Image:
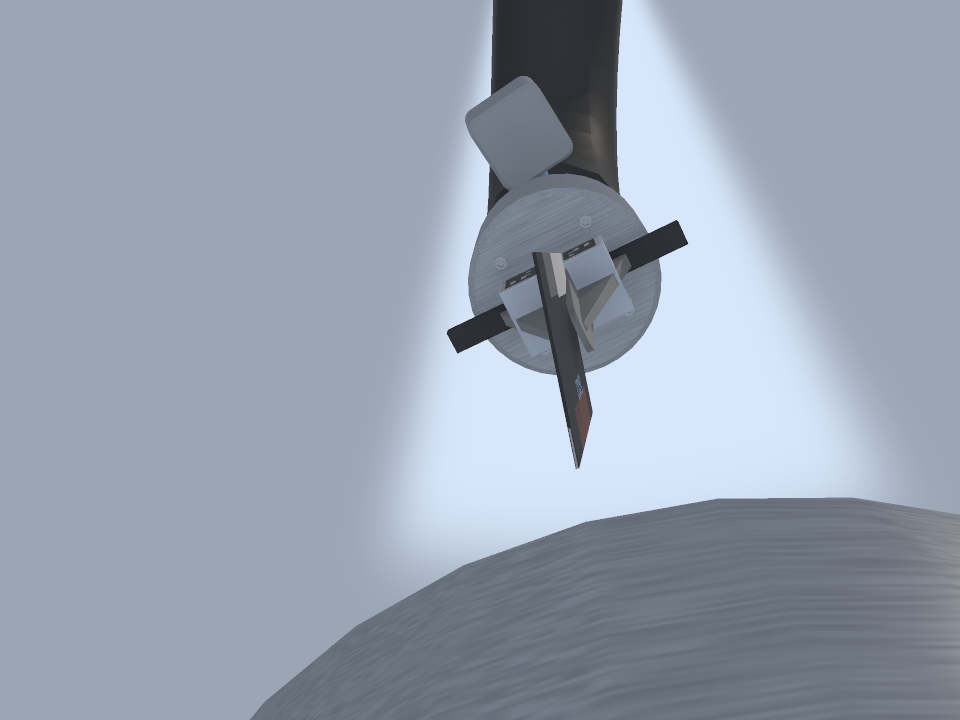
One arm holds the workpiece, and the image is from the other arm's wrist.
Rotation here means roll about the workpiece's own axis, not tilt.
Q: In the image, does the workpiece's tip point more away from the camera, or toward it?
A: toward
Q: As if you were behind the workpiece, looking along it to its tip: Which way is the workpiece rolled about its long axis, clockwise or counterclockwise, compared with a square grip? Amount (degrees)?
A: counterclockwise, 14°
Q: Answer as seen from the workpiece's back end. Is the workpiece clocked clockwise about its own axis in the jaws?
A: no
